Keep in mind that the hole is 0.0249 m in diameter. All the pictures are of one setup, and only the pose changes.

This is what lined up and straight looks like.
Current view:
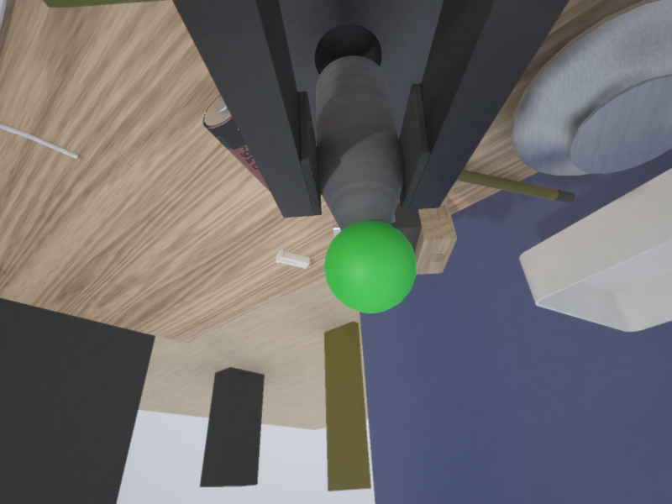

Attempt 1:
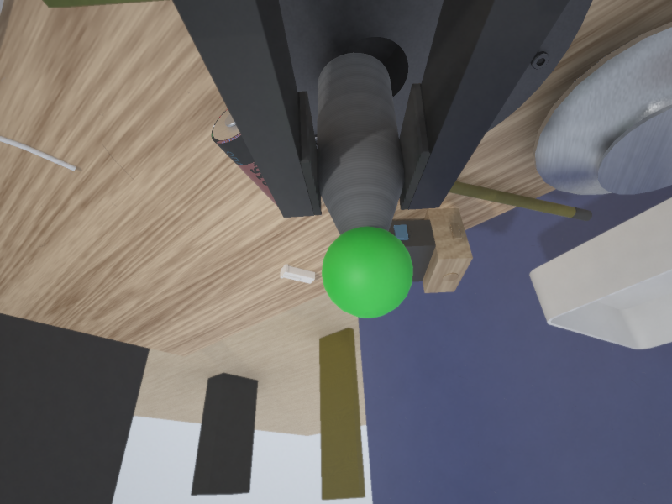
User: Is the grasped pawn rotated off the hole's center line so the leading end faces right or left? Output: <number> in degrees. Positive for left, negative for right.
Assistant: -2
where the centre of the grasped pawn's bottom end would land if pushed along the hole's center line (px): (352,76)
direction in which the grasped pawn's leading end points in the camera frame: [-0.03, -0.86, 0.51]
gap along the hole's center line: 5.9 mm

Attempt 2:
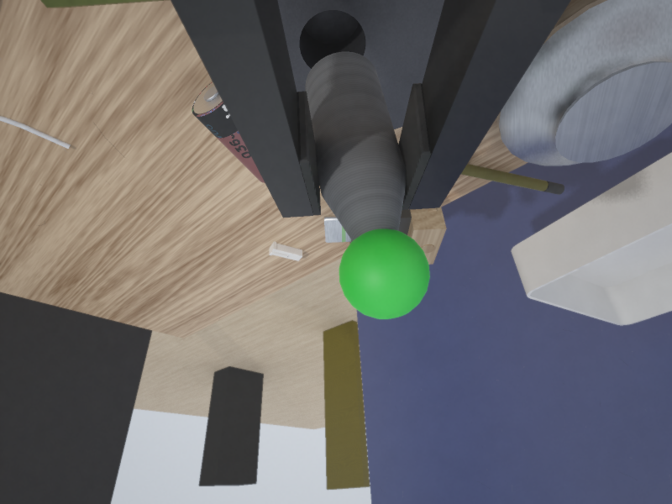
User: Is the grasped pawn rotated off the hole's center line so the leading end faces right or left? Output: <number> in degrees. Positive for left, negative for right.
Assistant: +5
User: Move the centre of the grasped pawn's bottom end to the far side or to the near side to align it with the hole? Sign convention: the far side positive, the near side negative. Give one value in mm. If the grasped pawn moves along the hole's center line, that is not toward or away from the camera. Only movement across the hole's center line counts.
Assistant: +0.7
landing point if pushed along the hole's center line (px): (338,43)
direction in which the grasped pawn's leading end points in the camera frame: [-0.14, -0.86, 0.48]
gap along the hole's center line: 26.4 mm

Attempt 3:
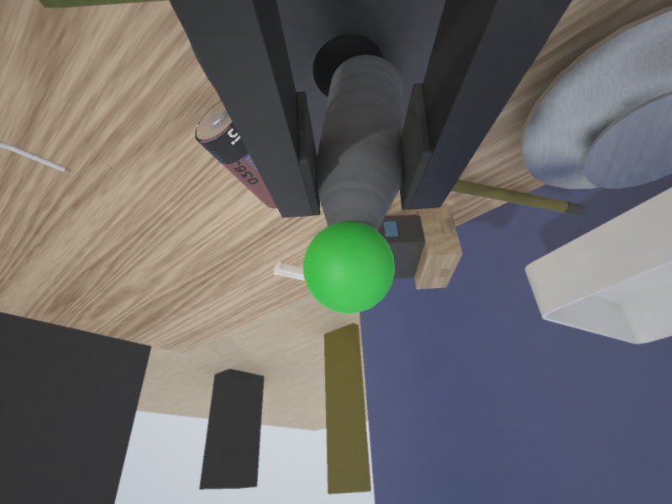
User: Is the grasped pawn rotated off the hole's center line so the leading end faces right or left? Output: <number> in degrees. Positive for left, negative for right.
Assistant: -8
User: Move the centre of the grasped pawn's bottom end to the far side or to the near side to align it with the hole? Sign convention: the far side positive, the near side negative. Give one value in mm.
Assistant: -3.5
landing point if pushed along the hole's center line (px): (364,77)
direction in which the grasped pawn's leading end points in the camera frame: [0.10, -0.84, 0.54]
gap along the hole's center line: 6.5 mm

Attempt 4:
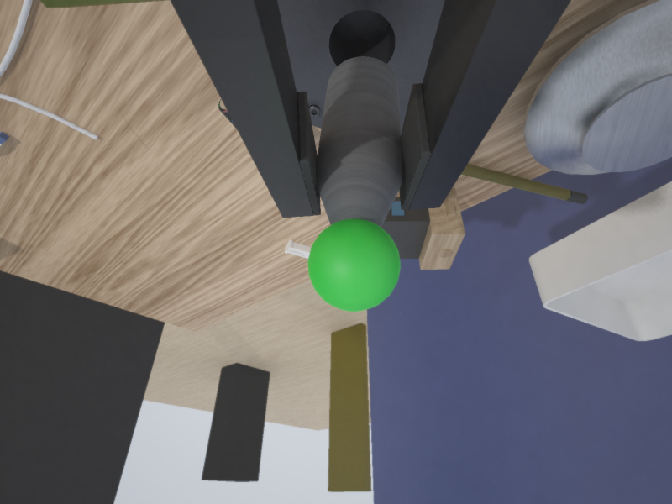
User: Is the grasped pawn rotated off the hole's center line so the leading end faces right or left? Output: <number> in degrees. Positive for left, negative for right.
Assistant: -3
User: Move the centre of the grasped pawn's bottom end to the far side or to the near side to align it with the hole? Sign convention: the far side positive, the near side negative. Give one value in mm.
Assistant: -2.0
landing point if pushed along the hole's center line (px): (361,50)
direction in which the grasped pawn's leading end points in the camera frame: [0.07, -0.82, 0.56]
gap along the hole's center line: 25.3 mm

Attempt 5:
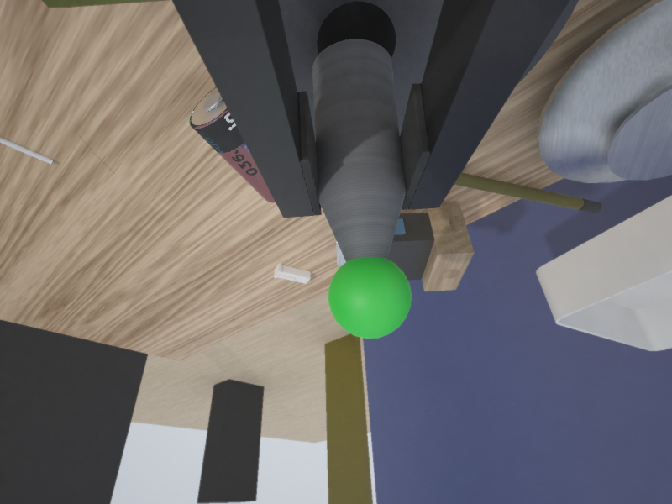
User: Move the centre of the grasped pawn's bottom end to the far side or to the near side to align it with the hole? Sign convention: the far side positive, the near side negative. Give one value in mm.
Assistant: -2.6
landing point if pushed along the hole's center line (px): (350,54)
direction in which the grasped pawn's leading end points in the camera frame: [-0.06, -0.97, 0.23]
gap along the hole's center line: 8.2 mm

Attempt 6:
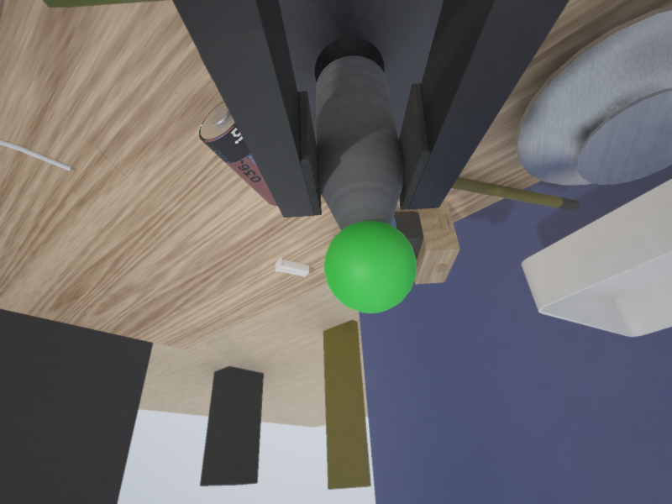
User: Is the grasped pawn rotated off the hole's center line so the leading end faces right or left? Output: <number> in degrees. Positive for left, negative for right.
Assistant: 0
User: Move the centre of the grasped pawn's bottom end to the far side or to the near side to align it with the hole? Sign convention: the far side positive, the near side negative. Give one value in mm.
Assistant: -0.2
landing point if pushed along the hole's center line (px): (349,72)
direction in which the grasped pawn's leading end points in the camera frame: [-0.04, -0.83, 0.55]
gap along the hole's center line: 9.9 mm

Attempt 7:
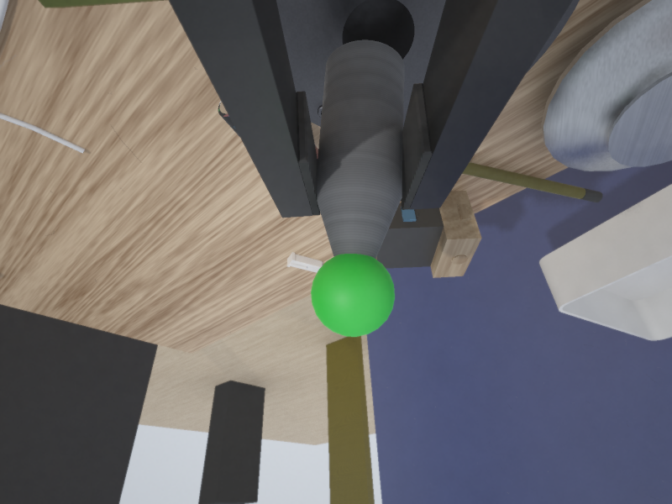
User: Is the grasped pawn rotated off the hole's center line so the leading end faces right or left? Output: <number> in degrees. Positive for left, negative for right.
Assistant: -11
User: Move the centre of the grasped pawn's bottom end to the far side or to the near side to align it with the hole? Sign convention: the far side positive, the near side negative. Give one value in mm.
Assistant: +1.6
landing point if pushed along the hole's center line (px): (359,37)
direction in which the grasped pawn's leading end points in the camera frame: [0.06, -0.96, 0.26]
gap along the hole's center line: 20.7 mm
